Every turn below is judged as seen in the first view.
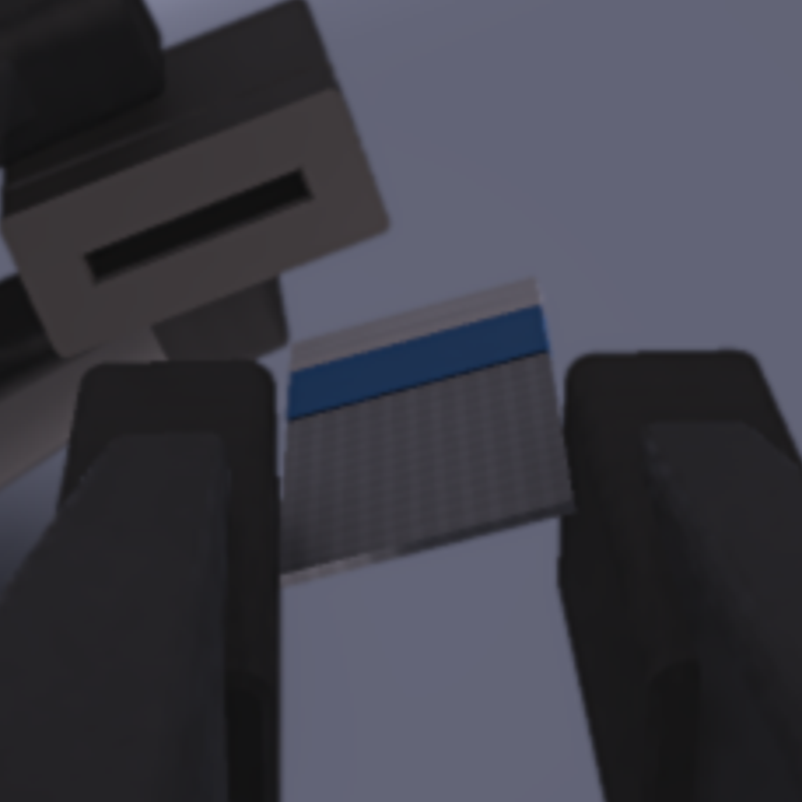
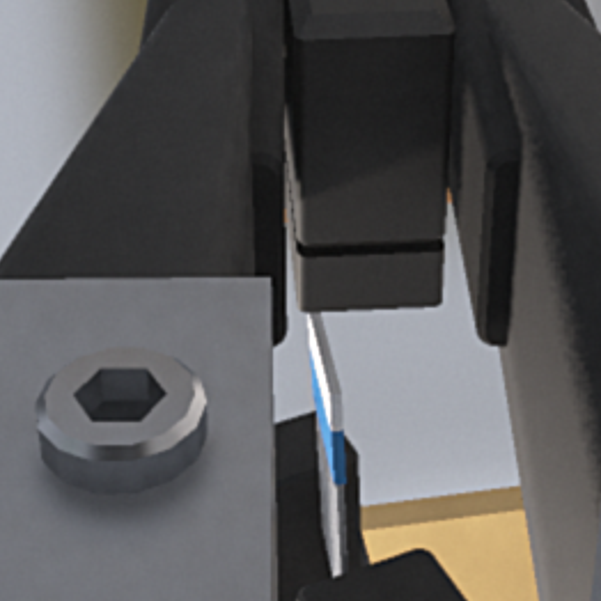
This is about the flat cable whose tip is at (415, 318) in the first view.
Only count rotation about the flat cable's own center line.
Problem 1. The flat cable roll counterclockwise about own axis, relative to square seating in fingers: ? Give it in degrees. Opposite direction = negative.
16
